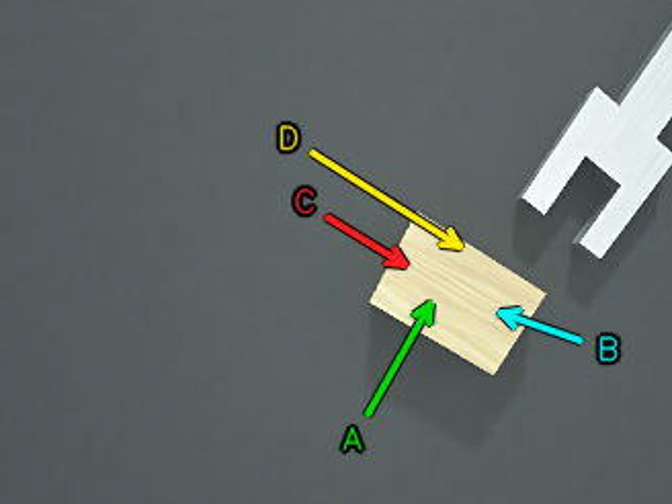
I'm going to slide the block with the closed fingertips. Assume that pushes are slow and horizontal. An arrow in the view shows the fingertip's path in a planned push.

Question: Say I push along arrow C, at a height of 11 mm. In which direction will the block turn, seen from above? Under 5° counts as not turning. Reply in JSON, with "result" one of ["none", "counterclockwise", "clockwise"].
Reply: {"result": "none"}
